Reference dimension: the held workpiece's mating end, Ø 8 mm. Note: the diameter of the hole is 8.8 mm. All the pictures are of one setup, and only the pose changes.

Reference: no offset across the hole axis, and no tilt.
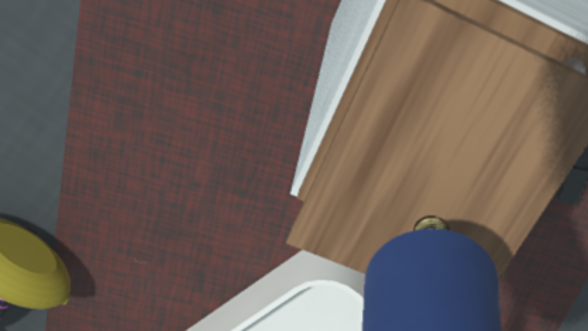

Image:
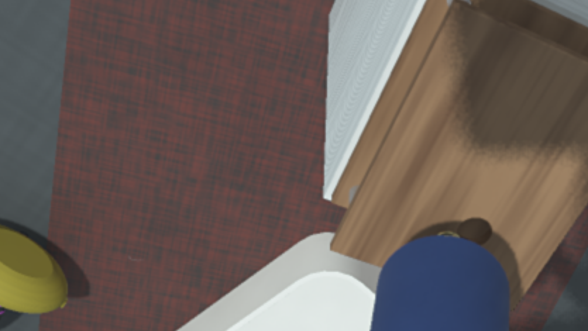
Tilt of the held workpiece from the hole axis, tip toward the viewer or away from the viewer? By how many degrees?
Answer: 7 deg away
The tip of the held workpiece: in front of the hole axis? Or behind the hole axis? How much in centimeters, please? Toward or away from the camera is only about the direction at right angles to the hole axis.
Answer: 0.05 cm behind
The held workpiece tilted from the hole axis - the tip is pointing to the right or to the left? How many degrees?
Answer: 7 deg right
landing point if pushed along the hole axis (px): (446,238)
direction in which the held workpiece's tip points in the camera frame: [0.06, -0.56, 0.83]

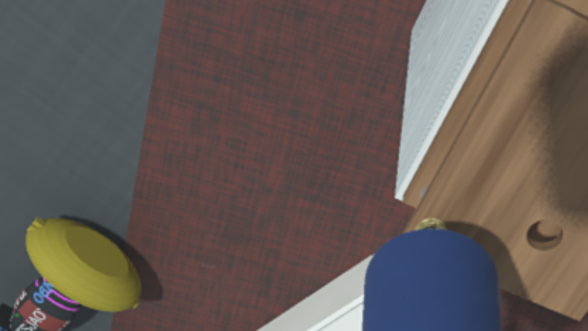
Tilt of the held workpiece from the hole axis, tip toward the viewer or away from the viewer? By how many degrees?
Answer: 1 deg toward
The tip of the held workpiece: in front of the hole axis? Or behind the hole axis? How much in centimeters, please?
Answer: 0.33 cm in front
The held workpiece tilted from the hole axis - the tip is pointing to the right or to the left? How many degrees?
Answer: 1 deg left
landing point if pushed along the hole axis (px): (431,230)
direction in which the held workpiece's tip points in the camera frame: [0.00, -0.61, 0.79]

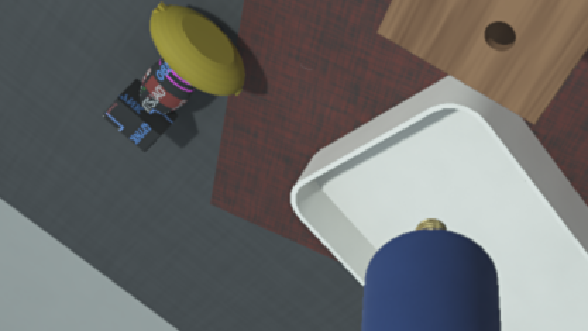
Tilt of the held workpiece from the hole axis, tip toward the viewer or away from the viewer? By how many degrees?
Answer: 13 deg away
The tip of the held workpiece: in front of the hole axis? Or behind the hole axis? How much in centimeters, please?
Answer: 1.93 cm behind
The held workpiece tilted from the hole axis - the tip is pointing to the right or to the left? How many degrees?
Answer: 13 deg left
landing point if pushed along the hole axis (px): (490,99)
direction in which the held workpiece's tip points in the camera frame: [0.00, -0.61, 0.79]
